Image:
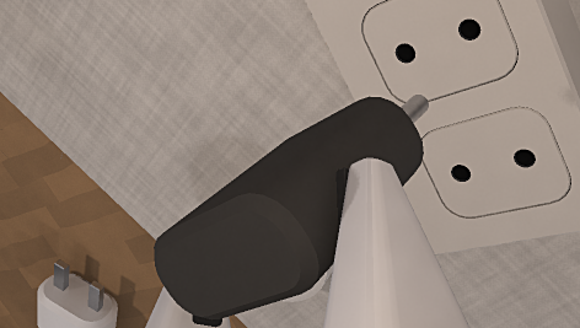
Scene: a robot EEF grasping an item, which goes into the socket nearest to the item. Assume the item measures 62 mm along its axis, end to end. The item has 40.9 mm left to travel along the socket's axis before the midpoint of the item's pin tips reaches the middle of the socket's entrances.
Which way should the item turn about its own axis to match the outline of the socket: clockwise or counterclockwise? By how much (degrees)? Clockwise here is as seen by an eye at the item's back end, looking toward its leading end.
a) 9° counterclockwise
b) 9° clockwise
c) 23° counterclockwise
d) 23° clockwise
b
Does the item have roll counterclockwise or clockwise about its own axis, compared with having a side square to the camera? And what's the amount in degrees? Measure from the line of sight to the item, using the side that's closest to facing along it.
13° clockwise
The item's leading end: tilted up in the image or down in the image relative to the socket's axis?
Down
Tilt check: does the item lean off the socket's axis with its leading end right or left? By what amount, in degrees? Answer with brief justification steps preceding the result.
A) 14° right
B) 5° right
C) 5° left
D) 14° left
Leading end at (386, 119)
50 mm back along its center line: (262, 231)
If it were straight, that would be at (286, 248)
The difference has a component of 26.0 px left
At about 5.5 px/mm, that's 26.0 / 5.5 = 4.7 mm
Its back end leans asin(4.7 / 50) = 5° that way, so its leading end points right
Final answer: B
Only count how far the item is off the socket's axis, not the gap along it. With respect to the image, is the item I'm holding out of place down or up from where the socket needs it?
down
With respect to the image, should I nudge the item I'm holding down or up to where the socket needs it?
up
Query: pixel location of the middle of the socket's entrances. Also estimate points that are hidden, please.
(436, 41)
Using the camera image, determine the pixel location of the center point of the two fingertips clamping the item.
(273, 207)
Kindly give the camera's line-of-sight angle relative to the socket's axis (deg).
26
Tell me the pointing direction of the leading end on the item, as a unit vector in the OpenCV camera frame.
[0.52, -0.43, 0.74]
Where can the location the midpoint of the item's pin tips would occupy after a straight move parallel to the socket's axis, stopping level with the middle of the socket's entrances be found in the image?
(437, 53)
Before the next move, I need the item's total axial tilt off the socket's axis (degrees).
6
